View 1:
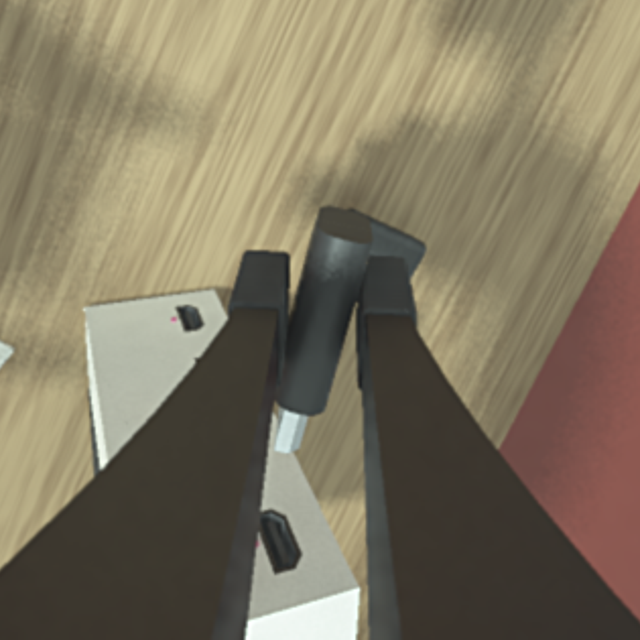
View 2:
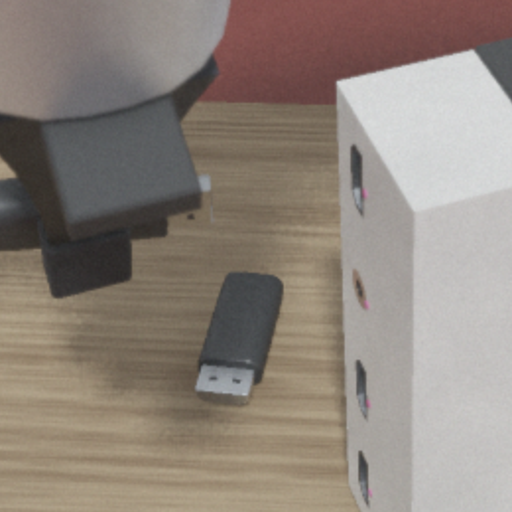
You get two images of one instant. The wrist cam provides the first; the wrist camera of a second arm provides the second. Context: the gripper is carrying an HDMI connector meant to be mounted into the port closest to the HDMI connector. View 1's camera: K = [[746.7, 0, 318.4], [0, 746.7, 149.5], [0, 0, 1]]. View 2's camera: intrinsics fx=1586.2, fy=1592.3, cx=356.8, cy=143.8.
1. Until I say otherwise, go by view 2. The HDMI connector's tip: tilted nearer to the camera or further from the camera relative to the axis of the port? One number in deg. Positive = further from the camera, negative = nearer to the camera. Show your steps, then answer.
If it were straight, the HDMI connector would be seen about 81° from end-on
It's seen about 90° from end-on
Its rear end leans 90 - 81 = 9° further from the camera, so its tip points nearer to the camera
Answer: -9
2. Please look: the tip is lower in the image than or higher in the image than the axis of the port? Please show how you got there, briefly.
Tip at (211, 196), port at (356, 177)
Gap along the axis ≈ 29.9 mm
Pushed straight in, it lands at (356, 161)
Its miss has a component of 16.3 px toward the top of the picture
Scale that way ≈ 5.05 px/mm
Offset = 16.3 / 5.05 = 3.2 mm
Answer: higher
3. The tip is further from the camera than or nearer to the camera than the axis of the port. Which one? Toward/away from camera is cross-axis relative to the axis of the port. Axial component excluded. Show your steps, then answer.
View 2: tip at (211, 196), port at (356, 177)
View 1: tip at (288, 430), port at (278, 538)
Let g be the gap along the axis, d the offset away from view 2's camera, and s the offset downward in view 2
s ≈ -3.2 mm
In view 2 it looks 28.2 mm out along the axis: 0.97 g + 0.25 d = 28.2
In view 1 it looks 1.3 mm across the axis (right is positive): 0.5 d - 0.87 s = 1.3
Solving: g = 29.8 mm, d = -3.0 mm
Answer: nearer
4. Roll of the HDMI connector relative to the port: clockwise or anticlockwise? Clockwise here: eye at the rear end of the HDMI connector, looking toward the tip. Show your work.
Across its tip, its midline runs from (210, 186) to (212, 207)
Matched to the port, that would run from (210, 189) to (212, 204)
So it's rolled about 22° clockwise
Answer: clockwise
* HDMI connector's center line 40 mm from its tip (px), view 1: (341, 236)
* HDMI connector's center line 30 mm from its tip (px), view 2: (54, 211)
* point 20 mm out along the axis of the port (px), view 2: (261, 201)
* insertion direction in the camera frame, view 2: [0.94, -0.23, 0.26]
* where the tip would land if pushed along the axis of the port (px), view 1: (284, 556)
